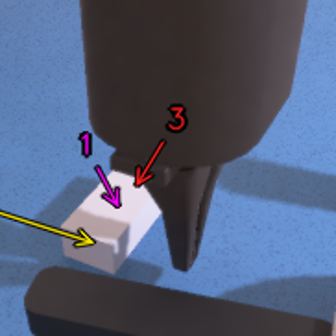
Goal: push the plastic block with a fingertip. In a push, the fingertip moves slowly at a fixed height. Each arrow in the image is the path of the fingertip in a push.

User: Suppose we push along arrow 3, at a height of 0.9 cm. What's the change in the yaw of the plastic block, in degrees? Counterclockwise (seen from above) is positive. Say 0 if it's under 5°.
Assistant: 0

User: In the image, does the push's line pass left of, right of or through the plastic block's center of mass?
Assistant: Through it

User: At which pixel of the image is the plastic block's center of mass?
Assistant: (120, 211)

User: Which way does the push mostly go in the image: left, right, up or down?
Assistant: down

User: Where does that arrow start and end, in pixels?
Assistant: From (163, 141) to (137, 184)
